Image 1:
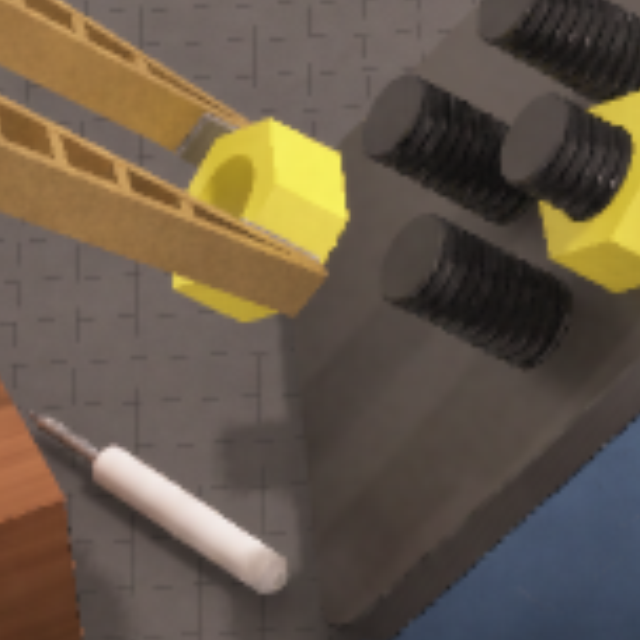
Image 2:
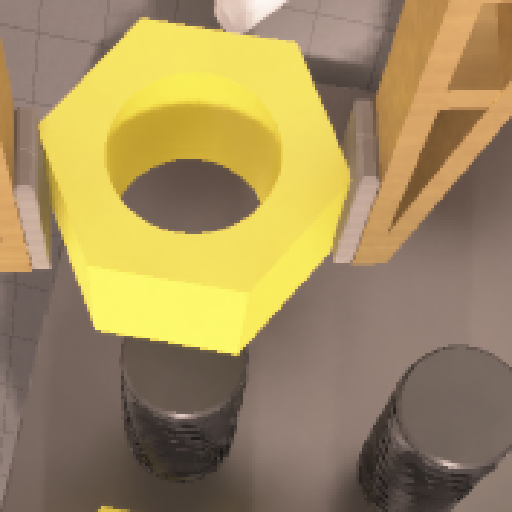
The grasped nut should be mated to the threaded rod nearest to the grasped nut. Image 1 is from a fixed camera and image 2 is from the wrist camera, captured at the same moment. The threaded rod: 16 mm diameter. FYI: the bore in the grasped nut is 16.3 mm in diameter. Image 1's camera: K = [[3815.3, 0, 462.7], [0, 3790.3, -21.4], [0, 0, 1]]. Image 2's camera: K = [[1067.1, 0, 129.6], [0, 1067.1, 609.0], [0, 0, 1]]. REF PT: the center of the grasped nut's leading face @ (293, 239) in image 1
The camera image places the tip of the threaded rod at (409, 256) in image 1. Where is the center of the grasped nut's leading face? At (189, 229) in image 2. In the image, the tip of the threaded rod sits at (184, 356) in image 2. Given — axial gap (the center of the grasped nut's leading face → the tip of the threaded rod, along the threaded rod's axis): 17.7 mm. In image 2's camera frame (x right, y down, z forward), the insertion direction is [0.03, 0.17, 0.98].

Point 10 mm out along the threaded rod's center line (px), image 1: (358, 230)
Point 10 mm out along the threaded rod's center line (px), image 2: (186, 319)
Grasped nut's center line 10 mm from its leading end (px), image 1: (240, 212)
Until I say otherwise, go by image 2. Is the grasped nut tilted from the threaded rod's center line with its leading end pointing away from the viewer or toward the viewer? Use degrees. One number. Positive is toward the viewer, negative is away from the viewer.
0
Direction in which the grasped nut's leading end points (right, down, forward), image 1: [0.77, 0.44, 0.46]
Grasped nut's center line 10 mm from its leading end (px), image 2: (192, 174)
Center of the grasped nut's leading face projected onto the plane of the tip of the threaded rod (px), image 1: (384, 286)
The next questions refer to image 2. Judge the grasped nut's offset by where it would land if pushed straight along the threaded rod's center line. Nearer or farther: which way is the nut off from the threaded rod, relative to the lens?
Farther
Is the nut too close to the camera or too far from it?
Too far
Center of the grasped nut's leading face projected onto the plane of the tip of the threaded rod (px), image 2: (185, 306)
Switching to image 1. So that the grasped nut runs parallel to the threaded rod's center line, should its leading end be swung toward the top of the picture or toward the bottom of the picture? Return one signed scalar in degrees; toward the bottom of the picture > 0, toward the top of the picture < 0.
0
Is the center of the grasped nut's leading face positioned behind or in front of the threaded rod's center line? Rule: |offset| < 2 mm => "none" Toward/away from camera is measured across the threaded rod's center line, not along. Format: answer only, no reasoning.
Behind
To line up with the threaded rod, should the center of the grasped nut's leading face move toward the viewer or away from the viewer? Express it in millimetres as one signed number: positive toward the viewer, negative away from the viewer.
+3
